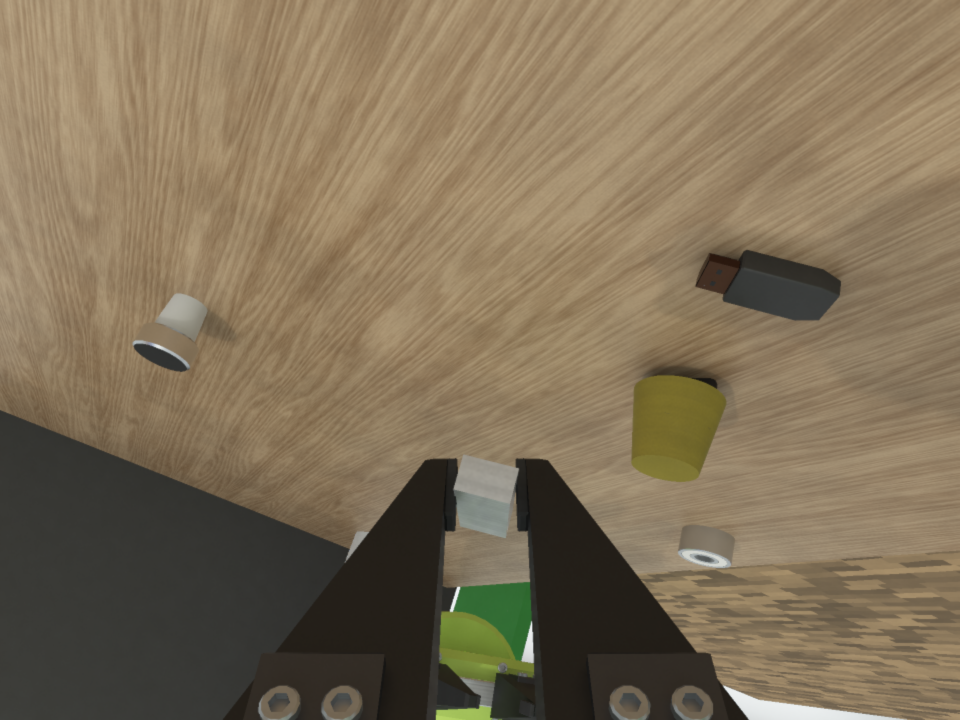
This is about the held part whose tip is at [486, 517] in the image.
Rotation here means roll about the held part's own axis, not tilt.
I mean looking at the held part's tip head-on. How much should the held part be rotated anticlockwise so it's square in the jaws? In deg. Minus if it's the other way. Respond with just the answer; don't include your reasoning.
-14.6
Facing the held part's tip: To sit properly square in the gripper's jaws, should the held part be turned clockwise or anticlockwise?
clockwise
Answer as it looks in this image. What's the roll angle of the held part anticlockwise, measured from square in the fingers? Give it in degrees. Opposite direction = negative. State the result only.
-14.6
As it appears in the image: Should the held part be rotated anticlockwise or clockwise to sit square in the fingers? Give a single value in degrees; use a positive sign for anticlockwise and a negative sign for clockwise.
14.6
